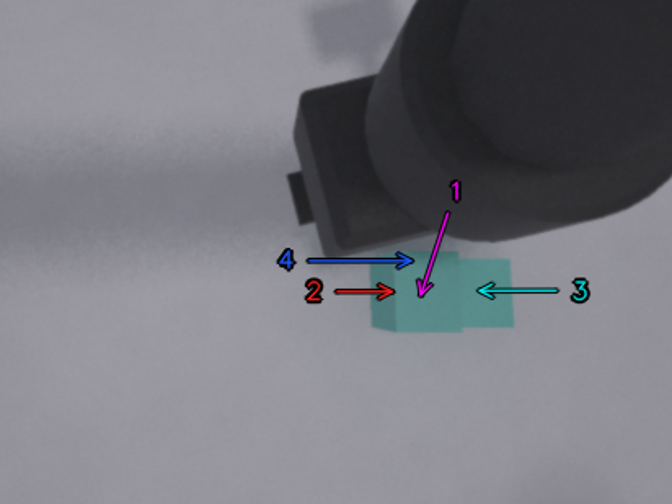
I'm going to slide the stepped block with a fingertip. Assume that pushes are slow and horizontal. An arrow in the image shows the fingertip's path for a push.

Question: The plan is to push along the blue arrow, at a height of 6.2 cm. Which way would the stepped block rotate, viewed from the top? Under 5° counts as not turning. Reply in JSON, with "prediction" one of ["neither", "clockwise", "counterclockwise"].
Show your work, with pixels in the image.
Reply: The push goes from (308, 260) to (411, 260).
In the image, it goes mostly right.
The center of mass is at (424, 292). Projected to the push's height, it's at (442, 291).
The push's line passes above the center of mass.
Pushing right, above the center of mass, turns it clockwise.
Answer: {"prediction": "clockwise"}
